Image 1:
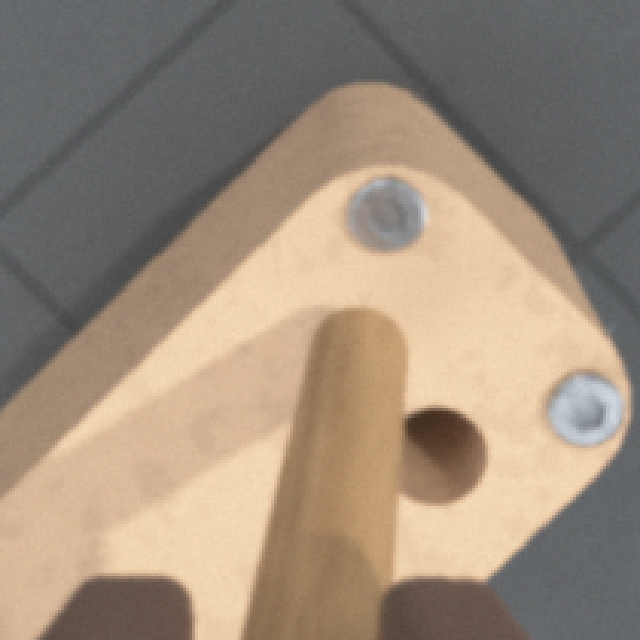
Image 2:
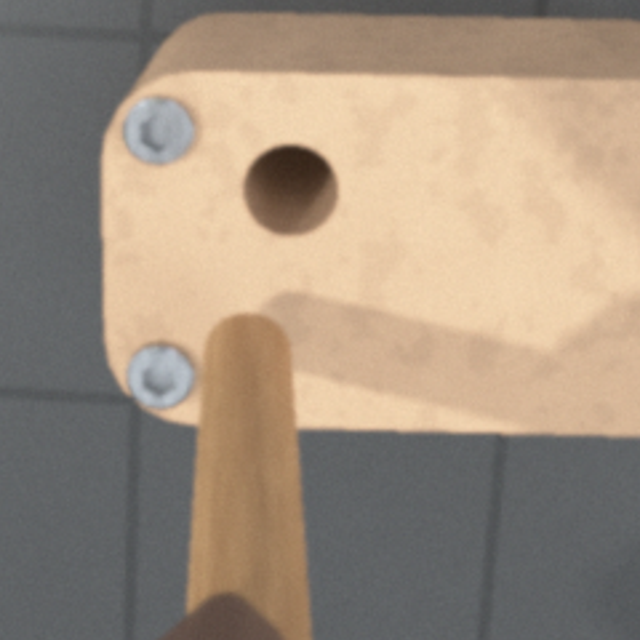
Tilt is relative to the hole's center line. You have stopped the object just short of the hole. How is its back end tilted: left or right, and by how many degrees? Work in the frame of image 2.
Right, 4°
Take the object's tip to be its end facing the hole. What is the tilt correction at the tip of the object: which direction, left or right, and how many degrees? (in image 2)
Right, 4°
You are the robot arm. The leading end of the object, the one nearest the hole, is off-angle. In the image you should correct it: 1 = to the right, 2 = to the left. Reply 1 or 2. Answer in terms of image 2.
1
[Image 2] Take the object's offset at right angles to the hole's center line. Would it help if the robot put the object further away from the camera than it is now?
No
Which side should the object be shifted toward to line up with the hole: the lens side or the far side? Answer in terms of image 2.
the lens side
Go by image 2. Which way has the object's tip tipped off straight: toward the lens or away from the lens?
Toward the lens, by 3°.
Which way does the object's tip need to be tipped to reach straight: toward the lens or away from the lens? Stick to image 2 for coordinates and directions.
Away from the lens, by 3°.
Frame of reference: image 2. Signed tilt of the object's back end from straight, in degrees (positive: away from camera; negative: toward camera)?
+3°
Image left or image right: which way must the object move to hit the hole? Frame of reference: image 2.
Image right
